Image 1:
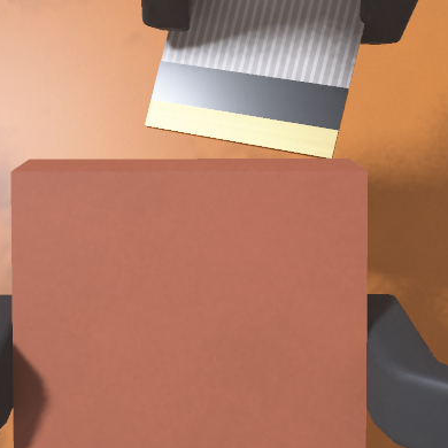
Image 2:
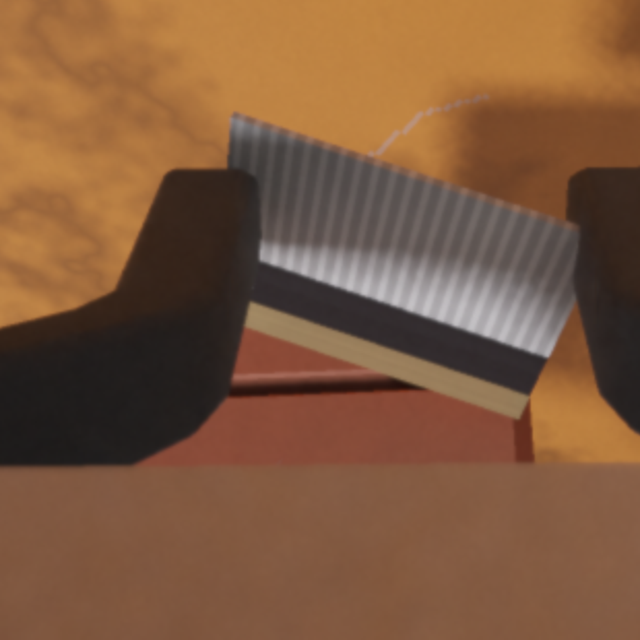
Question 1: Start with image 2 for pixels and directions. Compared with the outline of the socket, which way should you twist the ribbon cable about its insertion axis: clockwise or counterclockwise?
Twist it counterclockwise.
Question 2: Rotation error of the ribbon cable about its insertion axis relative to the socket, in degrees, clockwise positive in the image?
+16
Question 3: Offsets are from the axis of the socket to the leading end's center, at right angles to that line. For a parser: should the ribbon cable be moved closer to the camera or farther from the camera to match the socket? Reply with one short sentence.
It should be moved farther from the camera.
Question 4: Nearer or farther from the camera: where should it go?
farther
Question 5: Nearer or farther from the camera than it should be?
nearer
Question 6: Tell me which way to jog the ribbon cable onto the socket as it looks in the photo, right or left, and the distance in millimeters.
Left, 4 millimeters
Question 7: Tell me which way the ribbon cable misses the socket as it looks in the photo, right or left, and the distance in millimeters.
Right, 4 millimeters
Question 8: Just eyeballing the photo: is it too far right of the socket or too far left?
It's too far right.
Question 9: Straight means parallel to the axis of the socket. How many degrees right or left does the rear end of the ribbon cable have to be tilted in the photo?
14° left.
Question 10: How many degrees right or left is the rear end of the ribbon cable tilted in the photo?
14° right.
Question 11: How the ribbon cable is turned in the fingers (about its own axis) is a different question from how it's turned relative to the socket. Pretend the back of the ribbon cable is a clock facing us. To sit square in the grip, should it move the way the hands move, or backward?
It should move backward, 16°.
